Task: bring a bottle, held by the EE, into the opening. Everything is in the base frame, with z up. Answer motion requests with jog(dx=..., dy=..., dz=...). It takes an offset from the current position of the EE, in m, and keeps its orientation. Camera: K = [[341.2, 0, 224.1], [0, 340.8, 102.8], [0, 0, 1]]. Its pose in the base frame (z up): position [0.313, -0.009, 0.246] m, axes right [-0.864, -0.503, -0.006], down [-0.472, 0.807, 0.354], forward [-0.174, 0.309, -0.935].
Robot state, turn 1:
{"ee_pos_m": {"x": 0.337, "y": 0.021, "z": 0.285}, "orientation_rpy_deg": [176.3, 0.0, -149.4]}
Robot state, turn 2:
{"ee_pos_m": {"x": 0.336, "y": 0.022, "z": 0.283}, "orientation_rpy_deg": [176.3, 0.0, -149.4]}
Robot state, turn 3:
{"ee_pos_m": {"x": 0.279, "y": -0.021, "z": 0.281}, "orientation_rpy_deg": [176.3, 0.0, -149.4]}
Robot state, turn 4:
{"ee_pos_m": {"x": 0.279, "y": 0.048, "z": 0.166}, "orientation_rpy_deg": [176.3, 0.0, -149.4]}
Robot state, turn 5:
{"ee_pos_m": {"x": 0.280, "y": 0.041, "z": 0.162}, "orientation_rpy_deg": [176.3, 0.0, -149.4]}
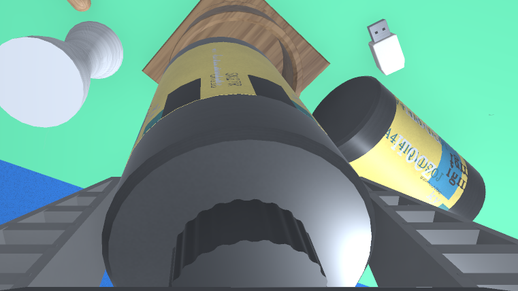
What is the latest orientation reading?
[176.3, 0.0, -149.4]
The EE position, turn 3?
{"x": 0.279, "y": -0.021, "z": 0.281}
